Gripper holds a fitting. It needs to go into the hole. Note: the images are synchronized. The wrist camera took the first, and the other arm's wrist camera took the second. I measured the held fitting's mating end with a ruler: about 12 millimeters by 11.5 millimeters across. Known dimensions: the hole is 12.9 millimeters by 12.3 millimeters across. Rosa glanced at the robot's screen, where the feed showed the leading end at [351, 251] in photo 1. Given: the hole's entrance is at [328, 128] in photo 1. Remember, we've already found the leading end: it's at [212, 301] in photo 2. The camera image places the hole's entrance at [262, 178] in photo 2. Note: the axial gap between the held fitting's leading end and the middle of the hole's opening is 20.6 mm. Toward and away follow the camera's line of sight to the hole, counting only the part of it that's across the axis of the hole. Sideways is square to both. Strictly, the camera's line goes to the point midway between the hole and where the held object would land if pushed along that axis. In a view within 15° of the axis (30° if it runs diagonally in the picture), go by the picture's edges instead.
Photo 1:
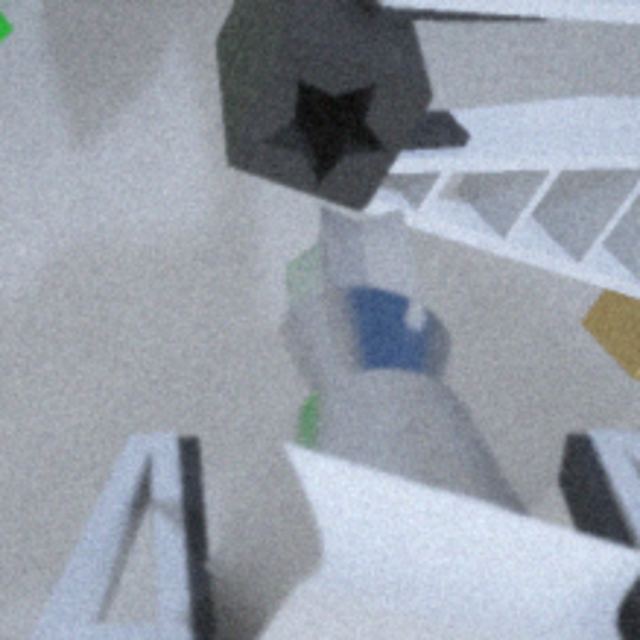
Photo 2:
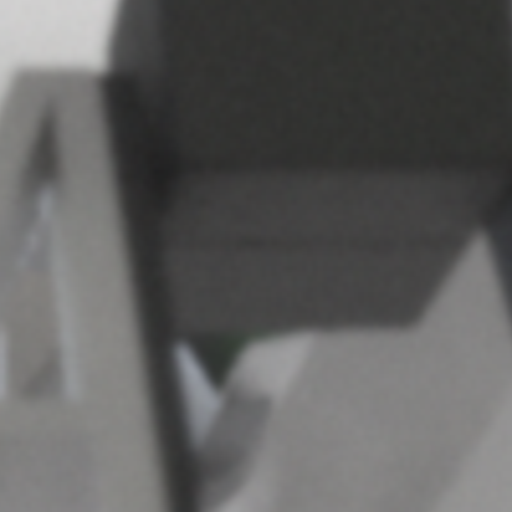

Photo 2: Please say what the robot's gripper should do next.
It's lined up and straight, so guide it straight in.

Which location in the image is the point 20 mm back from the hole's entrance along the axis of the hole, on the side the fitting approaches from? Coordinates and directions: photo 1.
[349, 247]

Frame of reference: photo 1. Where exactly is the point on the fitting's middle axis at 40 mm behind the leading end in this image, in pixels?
[406, 571]

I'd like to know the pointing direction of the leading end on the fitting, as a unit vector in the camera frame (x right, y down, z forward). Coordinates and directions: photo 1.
[-0.01, -0.71, 0.71]

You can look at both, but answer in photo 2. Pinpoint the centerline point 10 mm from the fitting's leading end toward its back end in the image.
[192, 348]

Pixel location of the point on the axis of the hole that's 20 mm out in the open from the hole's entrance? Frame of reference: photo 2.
[213, 295]

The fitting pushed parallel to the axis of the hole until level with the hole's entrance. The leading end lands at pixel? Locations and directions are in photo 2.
[262, 181]

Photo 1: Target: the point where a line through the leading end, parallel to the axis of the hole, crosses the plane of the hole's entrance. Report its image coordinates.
[329, 129]
